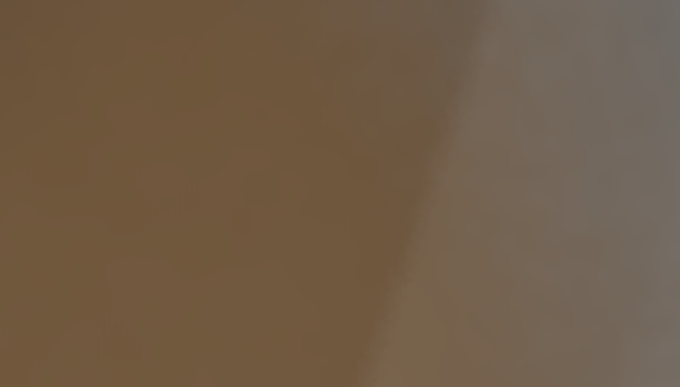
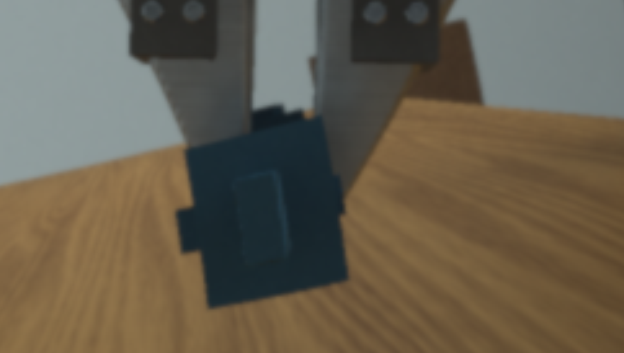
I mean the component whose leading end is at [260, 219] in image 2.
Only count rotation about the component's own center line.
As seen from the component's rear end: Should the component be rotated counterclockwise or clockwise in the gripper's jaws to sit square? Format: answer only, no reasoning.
Counterclockwise
